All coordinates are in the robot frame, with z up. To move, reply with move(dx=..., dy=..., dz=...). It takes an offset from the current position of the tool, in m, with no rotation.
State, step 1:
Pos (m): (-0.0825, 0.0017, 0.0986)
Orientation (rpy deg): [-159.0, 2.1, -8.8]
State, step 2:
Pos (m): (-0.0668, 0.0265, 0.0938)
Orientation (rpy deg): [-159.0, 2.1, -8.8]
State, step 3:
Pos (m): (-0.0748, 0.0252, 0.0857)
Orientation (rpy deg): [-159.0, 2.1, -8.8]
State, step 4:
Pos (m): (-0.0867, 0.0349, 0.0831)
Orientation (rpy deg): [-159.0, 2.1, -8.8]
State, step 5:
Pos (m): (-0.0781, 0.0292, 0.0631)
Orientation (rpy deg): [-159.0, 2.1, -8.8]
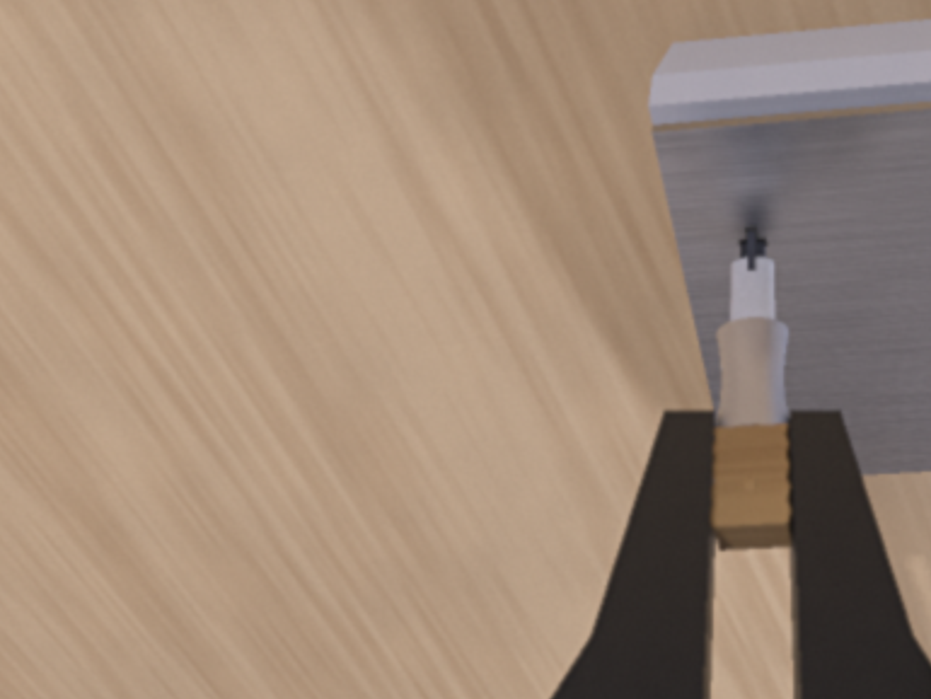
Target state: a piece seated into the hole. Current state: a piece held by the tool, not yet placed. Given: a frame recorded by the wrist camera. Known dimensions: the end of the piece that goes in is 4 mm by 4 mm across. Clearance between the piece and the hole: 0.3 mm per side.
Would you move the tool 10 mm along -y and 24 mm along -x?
move(dx=-0.0240, dy=-0.0100, dz=0.0000)
